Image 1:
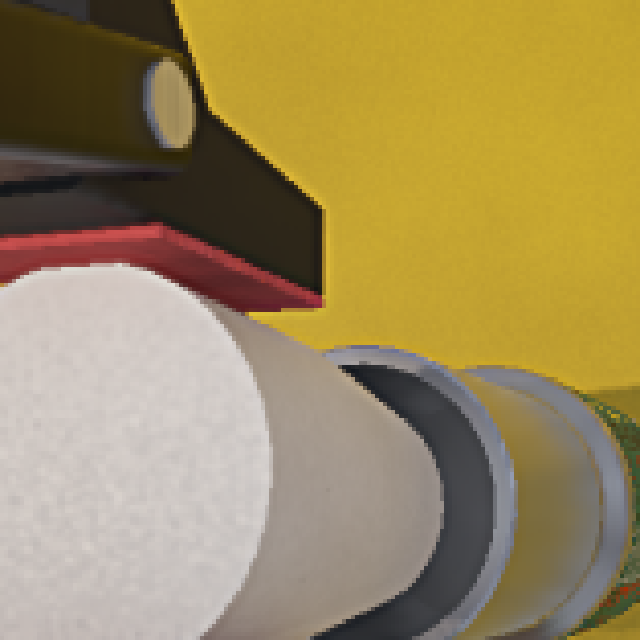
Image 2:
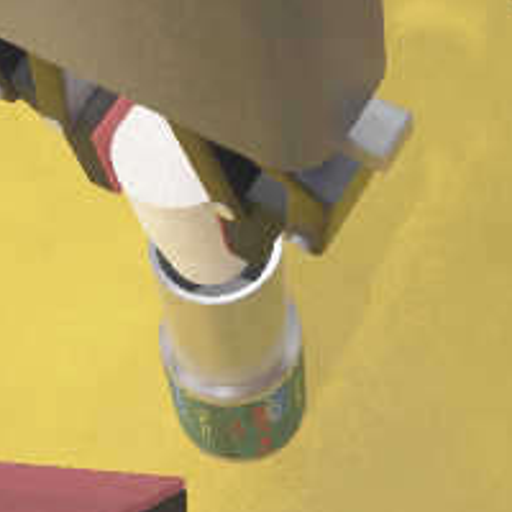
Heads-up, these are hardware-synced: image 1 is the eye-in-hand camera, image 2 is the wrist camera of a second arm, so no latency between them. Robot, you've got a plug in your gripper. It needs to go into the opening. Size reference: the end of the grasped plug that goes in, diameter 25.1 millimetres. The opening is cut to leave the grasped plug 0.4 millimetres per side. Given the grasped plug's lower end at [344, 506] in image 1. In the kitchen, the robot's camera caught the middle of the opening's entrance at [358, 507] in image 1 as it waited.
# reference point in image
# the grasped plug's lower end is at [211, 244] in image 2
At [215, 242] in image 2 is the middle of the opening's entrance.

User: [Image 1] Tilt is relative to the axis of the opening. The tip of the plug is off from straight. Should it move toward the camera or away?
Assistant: away
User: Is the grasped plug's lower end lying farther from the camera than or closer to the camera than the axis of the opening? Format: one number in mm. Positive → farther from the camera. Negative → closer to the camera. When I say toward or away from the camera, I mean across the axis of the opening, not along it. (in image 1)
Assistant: 1.1
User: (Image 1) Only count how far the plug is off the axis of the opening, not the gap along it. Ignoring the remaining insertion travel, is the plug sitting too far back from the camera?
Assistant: Yes.
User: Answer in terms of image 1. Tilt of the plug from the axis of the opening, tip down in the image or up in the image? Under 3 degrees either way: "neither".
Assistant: neither
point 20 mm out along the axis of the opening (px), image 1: [275, 504]
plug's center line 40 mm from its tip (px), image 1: [108, 476]
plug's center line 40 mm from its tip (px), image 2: [183, 154]
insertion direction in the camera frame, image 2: [0.02, 0.52, 0.86]
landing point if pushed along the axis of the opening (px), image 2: [212, 246]
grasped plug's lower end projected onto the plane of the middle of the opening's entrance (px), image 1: [347, 506]
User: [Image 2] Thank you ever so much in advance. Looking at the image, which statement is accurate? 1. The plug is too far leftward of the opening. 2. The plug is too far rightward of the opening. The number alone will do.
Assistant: 1
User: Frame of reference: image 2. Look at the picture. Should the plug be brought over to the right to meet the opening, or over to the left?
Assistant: right
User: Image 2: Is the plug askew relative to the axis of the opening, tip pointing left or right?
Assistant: right
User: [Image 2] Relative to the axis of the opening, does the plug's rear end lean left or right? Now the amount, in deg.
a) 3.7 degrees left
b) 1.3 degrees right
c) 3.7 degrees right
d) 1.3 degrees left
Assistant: a
